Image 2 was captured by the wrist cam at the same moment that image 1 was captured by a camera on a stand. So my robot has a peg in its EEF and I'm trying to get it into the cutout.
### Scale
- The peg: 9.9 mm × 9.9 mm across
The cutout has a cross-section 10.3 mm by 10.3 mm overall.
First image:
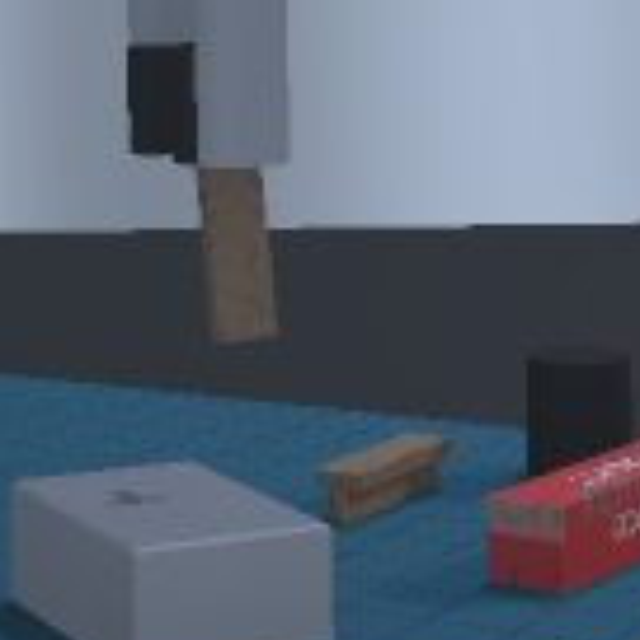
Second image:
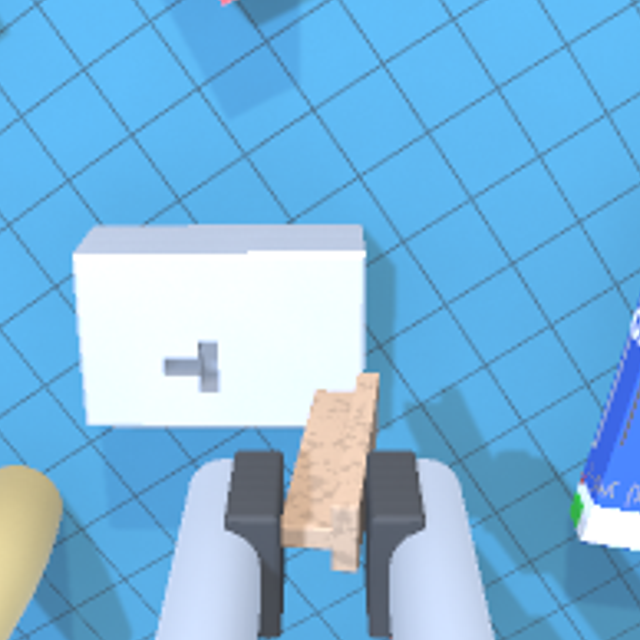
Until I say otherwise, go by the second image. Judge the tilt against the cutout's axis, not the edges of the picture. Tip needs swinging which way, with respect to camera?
Away from the camera.

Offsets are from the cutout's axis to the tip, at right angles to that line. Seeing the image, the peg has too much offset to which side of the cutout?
The right

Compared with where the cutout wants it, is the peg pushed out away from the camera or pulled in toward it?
Pulled in

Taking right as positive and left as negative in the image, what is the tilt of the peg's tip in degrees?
6°

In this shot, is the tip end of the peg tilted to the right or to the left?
It's tilted to the right.
